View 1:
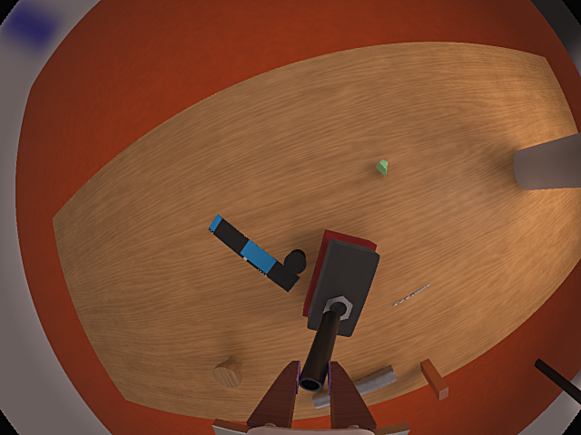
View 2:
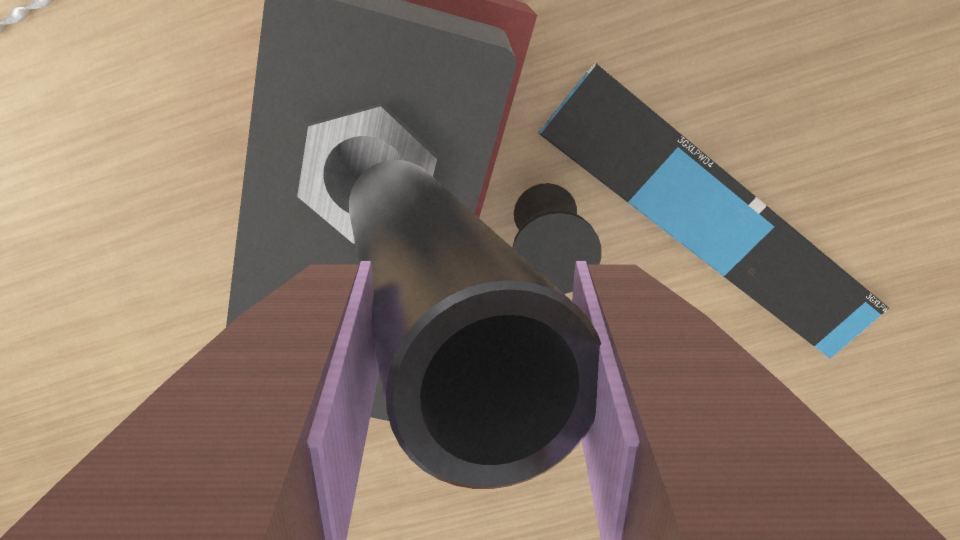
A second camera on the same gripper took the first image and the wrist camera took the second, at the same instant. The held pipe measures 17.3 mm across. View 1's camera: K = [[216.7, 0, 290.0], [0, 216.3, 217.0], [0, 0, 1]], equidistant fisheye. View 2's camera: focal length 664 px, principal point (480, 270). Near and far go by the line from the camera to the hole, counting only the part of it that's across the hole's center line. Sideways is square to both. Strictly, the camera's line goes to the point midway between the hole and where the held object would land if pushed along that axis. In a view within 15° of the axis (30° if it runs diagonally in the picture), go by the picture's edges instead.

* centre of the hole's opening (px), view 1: (338, 309)

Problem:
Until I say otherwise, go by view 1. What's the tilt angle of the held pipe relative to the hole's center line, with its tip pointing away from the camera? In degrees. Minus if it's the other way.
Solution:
-7

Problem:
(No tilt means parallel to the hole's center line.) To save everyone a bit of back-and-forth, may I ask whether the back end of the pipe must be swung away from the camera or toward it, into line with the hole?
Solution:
Toward

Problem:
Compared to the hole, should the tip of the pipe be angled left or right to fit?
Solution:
Left.
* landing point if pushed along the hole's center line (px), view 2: (404, 177)
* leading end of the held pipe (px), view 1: (331, 317)
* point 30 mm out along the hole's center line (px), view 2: (340, 233)
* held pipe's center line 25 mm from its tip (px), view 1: (326, 335)
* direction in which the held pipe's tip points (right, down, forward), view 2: [-0.22, -0.27, 0.94]
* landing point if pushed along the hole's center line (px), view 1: (330, 309)
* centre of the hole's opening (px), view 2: (366, 178)
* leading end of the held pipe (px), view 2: (396, 206)
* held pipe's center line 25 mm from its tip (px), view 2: (413, 236)
